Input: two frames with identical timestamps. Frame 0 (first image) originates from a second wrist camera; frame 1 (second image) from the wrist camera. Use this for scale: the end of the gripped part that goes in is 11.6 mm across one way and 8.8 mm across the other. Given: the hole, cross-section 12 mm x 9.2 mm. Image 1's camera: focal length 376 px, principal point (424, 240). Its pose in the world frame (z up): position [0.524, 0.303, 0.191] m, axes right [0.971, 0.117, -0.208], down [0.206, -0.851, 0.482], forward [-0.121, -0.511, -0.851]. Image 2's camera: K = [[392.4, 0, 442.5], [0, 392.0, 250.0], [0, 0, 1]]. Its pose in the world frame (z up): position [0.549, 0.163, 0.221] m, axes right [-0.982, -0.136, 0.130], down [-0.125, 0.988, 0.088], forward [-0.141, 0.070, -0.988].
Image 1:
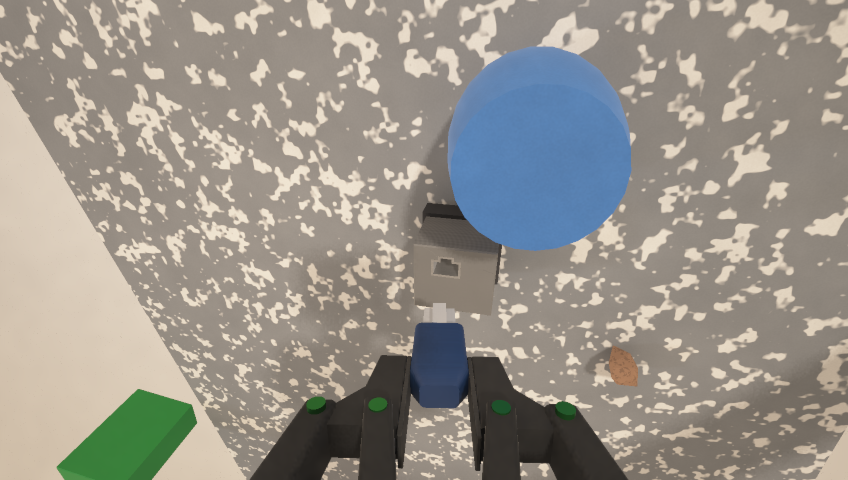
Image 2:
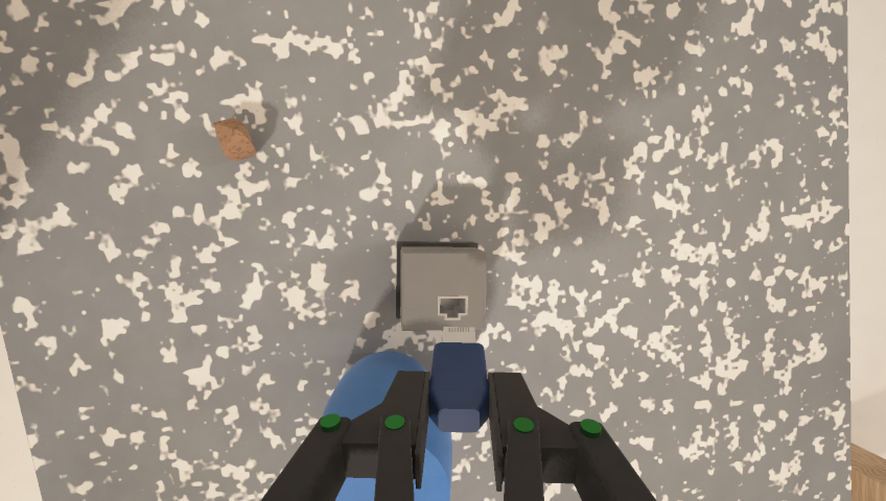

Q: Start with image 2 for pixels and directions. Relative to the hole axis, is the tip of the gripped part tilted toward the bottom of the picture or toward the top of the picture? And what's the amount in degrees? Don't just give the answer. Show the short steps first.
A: Tip at (459, 334)
30 mm back along its center line: (458, 384)
If it were straight, that would be at (476, 364)
The difference has a component of 20.3 px toward the bottom of the picture
At about 3.22 px/mm, that's 20.3 / 3.22 = 6.3 mm
Its back end leans asin(6.3 / 30) = 12° that way, so its tip points toward the top of the picture
=> 12 deg up
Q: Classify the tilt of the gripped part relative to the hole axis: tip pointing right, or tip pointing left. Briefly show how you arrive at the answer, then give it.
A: Tip at (459, 334)
30 mm back along its center line: (458, 384)
If it were straight, that would be at (476, 364)
The difference has a component of 16.5 px left
At about 3.28 px/mm, that's 16.5 / 3.28 = 5.0 mm
Its back end leans asin(5.0 / 30) = 10° that way, so its tip points right
=> Right
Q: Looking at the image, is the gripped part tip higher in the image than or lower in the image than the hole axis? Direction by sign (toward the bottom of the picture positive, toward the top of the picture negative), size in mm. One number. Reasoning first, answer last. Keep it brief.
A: Tip at (459, 334), hole at (452, 305)
Gap along the axis ≈ 36.1 mm
Pushed straight in, it lands at (445, 311)
Its miss has a component of 5.1 px toward the bottom of the picture
Scale that way ≈ 2.11 px/mm
Offset = 5.1 / 2.11 = 2.4 mm
=> 2.4
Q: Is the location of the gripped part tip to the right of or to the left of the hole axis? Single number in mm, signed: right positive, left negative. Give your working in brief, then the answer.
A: Tip at (459, 334), hole at (452, 305)
Gap along the axis ≈ 36.1 mm
Pushed straight in, it lands at (445, 311)
Its miss has a component of 7.0 px left
Scale that way ≈ 2.13 px/mm
Offset = 7.0 / 2.13 = 3.3 mm
=> -3.3
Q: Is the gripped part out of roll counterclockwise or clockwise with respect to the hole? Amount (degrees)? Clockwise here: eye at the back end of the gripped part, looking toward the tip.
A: 2 deg counterclockwise
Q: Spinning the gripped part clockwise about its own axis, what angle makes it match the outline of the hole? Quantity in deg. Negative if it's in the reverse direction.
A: 2
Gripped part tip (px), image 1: (439, 315)
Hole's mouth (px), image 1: (445, 269)
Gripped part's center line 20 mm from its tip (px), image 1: (439, 344)
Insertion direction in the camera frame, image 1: [0.21, -0.48, 0.85]
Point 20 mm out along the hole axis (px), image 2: (460, 316)
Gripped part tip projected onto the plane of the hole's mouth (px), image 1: (452, 265)
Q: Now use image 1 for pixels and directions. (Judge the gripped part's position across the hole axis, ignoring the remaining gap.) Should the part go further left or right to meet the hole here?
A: left
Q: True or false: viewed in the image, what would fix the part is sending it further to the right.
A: False
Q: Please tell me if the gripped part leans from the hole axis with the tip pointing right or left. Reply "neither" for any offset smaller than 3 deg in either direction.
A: Left
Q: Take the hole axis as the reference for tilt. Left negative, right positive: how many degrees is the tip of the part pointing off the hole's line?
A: -7°
